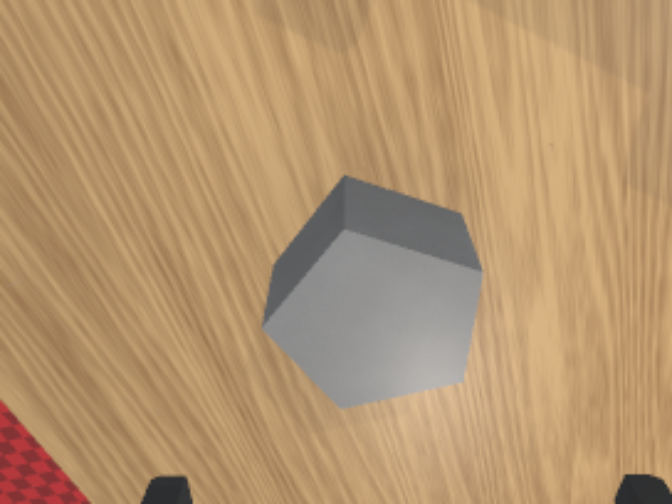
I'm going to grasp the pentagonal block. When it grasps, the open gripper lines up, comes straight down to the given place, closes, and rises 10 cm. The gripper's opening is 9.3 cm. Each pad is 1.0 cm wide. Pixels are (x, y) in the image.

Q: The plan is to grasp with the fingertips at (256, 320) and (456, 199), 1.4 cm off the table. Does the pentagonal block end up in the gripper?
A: Yes.
